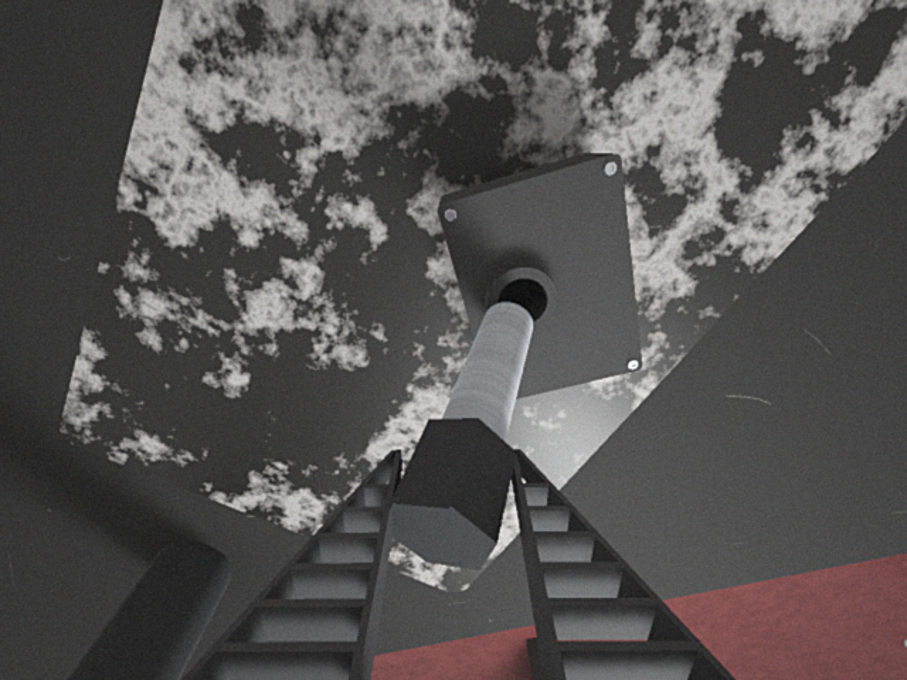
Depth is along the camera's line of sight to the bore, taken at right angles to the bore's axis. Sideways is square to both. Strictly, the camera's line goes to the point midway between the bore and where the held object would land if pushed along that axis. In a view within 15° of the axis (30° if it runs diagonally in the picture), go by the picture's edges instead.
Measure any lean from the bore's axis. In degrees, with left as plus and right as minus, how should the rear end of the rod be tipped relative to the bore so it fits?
-20°
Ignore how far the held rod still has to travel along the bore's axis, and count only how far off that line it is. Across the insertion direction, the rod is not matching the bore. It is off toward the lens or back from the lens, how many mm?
Back from the lens, 5.4 mm.
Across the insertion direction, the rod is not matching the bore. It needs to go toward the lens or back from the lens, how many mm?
Toward the lens, 5.4 mm.
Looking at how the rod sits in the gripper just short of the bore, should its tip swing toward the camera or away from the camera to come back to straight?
Its tip should swing 5° away from the camera.
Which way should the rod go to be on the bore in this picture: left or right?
right
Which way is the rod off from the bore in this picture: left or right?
left
